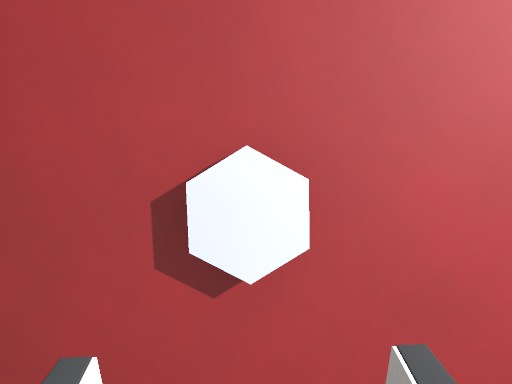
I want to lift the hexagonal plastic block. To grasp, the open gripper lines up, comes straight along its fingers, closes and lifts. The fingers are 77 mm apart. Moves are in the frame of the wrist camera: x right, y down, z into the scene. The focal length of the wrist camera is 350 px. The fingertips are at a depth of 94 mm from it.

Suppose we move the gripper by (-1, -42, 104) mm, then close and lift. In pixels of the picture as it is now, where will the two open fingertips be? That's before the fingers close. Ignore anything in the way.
(182, 203) and (317, 200)

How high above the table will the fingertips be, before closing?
9 mm

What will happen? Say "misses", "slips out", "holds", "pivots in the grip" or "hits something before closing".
holds
